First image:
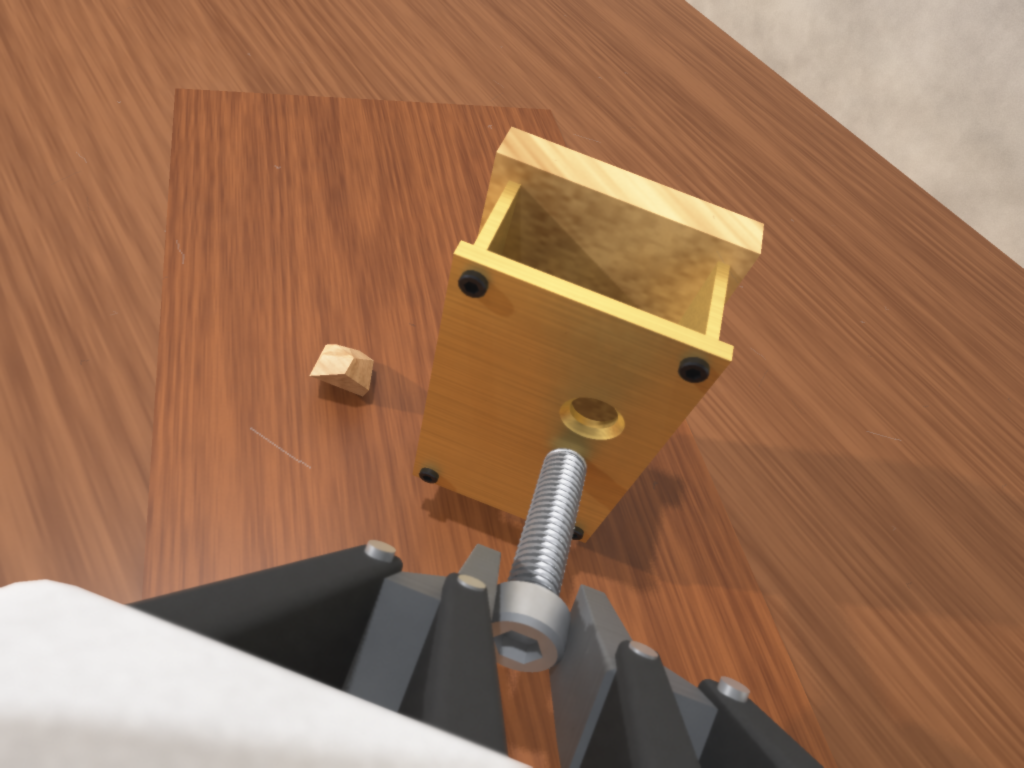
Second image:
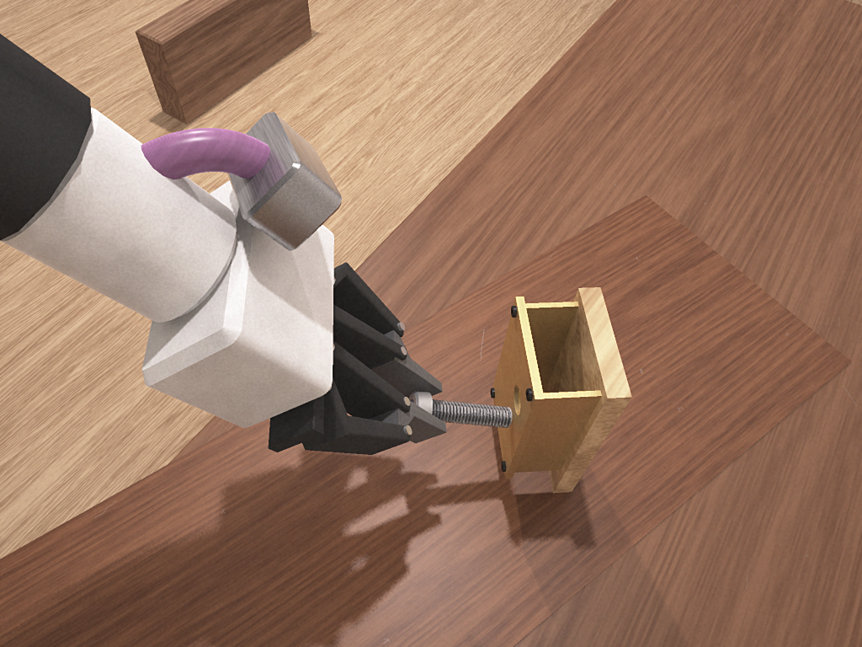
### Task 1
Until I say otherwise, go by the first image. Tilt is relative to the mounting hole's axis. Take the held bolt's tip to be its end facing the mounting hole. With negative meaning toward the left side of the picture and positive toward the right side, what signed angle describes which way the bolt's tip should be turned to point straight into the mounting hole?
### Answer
+2°

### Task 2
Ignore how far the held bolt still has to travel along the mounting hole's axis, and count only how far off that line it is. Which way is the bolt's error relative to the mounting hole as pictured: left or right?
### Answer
Left

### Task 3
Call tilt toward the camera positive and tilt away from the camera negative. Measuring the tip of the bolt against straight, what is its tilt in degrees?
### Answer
-16°

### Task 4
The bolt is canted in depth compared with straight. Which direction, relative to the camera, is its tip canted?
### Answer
Away from the camera

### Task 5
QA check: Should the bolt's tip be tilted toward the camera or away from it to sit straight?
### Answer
The tip should be tilted 16° toward the camera.

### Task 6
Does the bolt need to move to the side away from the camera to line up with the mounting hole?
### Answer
No

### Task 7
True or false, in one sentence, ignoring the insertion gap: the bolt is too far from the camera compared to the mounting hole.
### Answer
True, it is too far from the camera.
